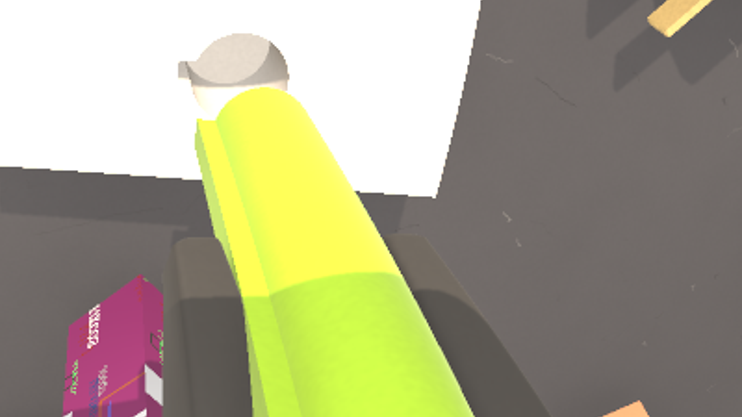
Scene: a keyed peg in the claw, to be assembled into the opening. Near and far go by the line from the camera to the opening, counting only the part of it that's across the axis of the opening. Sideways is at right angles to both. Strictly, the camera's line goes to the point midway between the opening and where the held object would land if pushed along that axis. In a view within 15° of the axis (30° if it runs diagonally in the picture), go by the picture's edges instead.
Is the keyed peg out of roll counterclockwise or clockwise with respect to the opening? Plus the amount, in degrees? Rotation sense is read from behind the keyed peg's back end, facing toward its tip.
0°
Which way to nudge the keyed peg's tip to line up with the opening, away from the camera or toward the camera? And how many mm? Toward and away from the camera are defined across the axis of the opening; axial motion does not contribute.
0.2 mm toward
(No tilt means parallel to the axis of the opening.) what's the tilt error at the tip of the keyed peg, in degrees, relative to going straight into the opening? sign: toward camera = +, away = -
-5°
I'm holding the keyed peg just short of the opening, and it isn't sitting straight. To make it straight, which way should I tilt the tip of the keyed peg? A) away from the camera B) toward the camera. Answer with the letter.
B
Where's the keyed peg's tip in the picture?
(261, 135)
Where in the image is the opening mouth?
(240, 80)
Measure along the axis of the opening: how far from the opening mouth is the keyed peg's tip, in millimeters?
18.5 mm
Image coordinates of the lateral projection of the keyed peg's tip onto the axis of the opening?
(260, 134)
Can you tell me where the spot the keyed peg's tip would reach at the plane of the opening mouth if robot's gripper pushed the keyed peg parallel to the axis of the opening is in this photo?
(241, 81)
